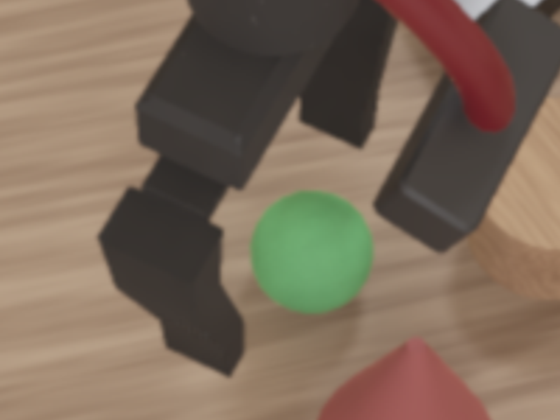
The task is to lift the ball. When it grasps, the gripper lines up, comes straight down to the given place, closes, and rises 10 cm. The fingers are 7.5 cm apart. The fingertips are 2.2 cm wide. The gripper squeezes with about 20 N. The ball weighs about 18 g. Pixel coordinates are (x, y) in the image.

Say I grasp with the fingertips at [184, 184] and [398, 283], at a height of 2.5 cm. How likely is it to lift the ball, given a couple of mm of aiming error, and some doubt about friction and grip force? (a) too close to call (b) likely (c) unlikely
a
